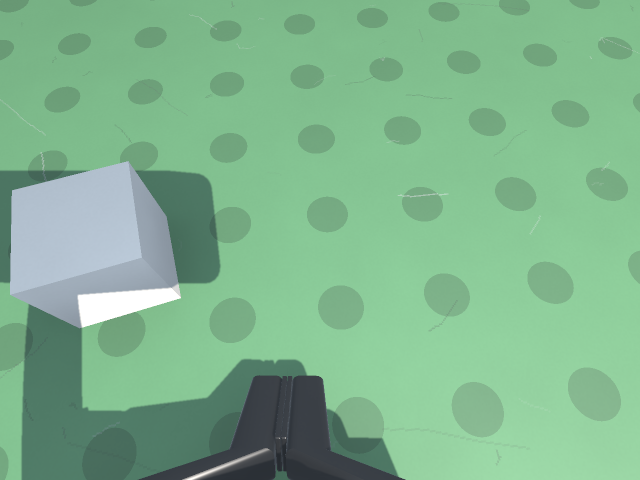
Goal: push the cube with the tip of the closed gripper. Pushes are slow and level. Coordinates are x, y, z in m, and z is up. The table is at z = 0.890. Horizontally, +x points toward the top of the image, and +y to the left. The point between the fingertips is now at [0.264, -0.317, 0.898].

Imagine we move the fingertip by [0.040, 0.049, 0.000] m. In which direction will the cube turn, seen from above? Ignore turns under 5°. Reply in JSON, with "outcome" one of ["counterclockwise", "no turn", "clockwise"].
{"outcome": "counterclockwise"}

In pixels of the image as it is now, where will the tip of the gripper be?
[138, 258]
